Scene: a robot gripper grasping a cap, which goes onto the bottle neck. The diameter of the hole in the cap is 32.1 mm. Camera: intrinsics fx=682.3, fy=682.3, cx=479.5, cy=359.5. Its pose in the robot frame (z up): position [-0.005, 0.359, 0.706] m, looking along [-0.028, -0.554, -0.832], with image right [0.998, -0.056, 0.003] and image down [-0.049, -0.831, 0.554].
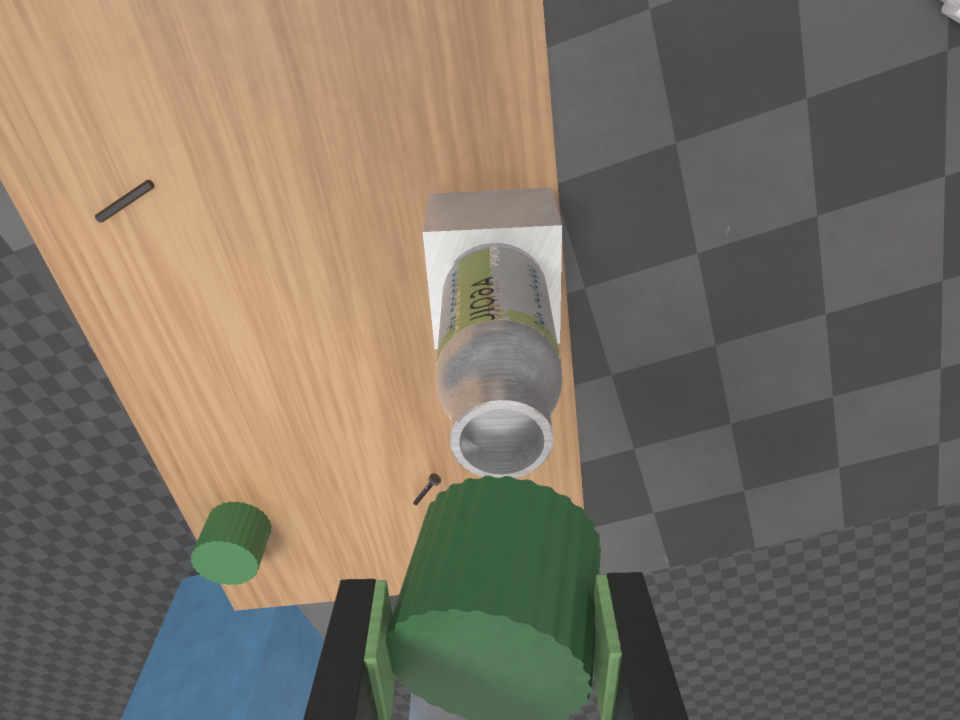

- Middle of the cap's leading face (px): (510, 538)
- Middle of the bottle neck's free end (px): (501, 442)
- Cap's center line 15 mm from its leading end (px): (498, 599)
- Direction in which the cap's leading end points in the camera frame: [0.19, -0.59, 0.78]
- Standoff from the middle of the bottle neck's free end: 53 mm
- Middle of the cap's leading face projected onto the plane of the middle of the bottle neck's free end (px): (503, 391)
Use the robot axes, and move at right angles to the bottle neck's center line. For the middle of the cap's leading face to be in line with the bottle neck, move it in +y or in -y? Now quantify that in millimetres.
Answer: -y, 19 mm
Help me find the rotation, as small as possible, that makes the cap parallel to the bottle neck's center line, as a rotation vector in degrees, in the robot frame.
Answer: [-3, 11, 0]
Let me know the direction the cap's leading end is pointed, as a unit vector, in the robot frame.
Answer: [0.20, 0.05, -0.98]
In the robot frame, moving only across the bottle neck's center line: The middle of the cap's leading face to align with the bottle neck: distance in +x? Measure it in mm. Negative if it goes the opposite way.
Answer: -1
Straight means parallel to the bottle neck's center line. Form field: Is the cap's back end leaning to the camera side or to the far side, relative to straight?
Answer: The back end leans 3° to the far side.
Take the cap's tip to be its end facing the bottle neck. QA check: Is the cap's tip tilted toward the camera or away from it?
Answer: The tip is tilted 3° toward the camera.
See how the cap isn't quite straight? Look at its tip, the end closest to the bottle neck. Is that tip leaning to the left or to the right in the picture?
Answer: Right
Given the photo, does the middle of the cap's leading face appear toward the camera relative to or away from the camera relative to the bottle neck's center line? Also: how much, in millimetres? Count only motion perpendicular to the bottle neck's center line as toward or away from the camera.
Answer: Toward, 19 mm
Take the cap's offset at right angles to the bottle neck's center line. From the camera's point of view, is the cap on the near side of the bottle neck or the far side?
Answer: The near side.
